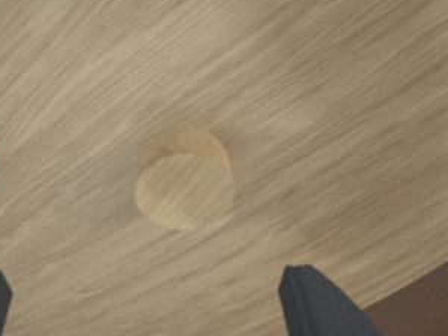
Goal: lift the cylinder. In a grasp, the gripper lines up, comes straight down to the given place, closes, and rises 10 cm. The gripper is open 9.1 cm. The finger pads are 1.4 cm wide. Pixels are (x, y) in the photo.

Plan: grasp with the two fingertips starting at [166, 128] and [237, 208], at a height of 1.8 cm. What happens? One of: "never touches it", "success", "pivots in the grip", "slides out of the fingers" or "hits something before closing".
success
